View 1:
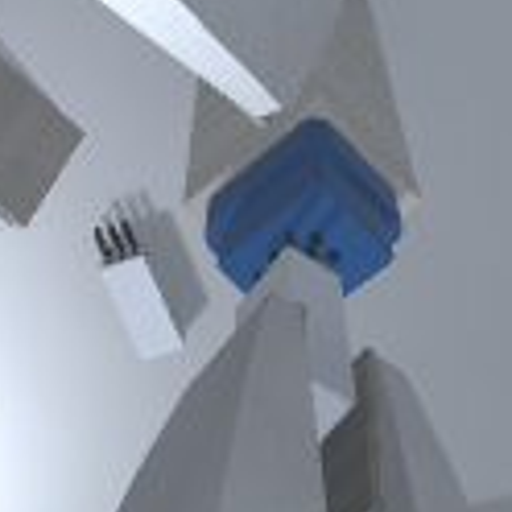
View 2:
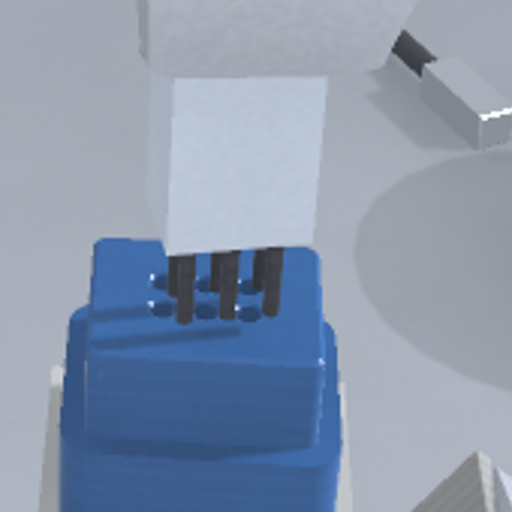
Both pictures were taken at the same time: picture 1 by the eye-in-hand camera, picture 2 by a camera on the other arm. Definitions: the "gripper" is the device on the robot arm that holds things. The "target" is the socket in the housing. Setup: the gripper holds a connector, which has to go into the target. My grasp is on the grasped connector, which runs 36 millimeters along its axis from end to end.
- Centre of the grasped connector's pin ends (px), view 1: [285, 261]
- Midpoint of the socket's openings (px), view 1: [305, 263]
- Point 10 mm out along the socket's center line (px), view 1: [307, 300]
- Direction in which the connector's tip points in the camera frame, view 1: [0.05, -0.45, 0.89]
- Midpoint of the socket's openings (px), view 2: [205, 296]
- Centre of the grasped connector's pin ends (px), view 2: [222, 302]
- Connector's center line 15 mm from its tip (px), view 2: [232, 148]
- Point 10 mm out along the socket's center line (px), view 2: [211, 198]
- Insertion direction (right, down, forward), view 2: [0.03, 0.83, 0.55]
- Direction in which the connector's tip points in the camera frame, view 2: [0.02, 0.84, 0.54]
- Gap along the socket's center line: 1.6 mm
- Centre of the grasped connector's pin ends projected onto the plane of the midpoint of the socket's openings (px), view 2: [221, 317]
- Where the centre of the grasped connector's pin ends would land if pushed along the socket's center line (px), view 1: [285, 256]
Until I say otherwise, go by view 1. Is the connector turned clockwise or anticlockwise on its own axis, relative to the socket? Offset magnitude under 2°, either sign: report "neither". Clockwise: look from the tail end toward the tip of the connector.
Anticlockwise
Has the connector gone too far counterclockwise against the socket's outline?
Yes
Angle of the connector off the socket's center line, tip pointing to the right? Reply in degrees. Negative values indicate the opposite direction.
0
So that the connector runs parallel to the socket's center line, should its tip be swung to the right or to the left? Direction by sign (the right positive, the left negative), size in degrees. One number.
0
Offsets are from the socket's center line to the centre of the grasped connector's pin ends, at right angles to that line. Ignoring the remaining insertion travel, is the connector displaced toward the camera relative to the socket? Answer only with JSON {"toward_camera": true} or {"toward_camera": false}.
{"toward_camera": true}
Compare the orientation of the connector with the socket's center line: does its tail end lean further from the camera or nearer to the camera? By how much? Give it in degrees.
1° further
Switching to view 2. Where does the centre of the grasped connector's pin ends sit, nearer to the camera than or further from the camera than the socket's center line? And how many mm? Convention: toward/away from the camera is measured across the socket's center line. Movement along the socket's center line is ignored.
2.5 mm nearer
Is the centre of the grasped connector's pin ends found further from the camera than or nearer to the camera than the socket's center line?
Nearer
